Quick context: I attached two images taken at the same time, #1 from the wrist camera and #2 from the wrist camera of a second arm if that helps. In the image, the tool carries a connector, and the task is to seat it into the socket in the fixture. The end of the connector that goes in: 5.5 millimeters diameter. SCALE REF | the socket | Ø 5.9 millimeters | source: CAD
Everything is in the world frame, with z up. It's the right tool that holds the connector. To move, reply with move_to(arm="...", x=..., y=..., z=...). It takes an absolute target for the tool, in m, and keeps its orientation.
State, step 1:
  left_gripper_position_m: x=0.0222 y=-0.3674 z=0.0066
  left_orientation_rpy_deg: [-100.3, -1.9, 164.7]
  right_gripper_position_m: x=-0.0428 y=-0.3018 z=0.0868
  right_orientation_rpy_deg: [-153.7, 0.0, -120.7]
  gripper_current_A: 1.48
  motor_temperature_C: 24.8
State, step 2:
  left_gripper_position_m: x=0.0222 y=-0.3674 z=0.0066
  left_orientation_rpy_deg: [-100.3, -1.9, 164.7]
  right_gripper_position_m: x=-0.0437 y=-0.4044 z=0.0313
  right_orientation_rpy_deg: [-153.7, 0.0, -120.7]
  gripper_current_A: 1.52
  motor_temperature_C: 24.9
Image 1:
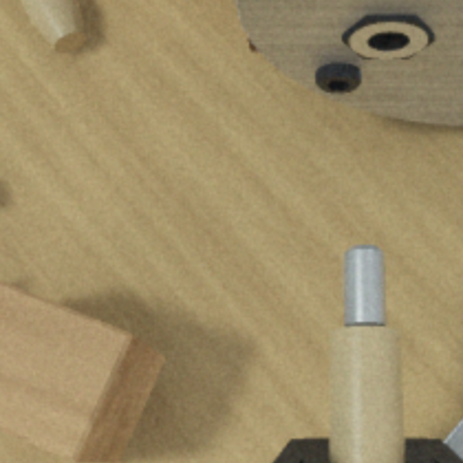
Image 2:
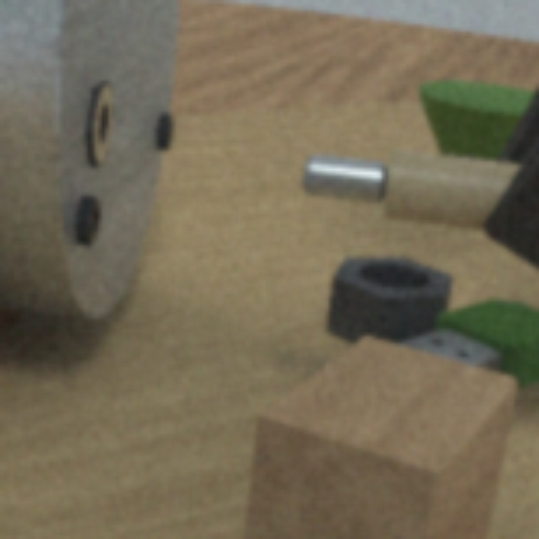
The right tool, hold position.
move_to(arm="right", x=-0.0437, y=-0.4044, z=0.0313)
